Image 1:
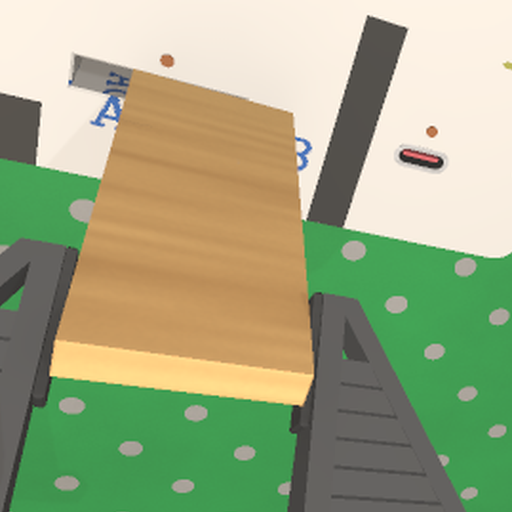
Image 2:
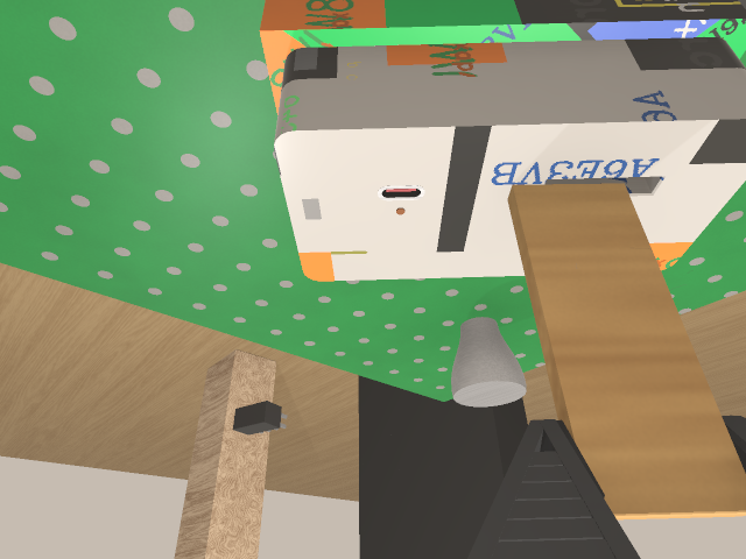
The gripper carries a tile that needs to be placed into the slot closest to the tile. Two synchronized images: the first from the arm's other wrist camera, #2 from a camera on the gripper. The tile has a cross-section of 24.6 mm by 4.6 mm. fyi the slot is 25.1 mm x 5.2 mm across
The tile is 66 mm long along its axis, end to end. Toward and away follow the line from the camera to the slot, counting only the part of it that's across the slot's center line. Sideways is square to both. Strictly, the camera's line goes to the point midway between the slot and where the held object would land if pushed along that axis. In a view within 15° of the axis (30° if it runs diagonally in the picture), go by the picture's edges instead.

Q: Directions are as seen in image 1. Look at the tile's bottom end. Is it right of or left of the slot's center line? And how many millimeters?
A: 7.8 mm right

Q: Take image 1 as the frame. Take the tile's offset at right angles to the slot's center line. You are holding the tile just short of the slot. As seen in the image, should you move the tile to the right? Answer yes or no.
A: No

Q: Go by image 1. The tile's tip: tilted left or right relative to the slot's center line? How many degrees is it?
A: 0.0°
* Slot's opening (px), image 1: (161, 93)
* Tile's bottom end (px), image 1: (213, 103)
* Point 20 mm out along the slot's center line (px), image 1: (149, 152)
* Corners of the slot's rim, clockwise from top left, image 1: (74, 55), (246, 100), (240, 127), (70, 86)
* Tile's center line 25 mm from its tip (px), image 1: (206, 179)
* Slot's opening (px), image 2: (600, 187)
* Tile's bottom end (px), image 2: (564, 190)
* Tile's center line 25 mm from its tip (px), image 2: (595, 285)
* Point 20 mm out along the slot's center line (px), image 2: (628, 261)
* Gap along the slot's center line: 0.2 mm
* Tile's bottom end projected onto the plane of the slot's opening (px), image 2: (564, 190)
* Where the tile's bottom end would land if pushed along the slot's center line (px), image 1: (213, 103)

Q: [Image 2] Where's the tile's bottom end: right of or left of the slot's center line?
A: Left

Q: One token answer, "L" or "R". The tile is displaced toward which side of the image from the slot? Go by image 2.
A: L
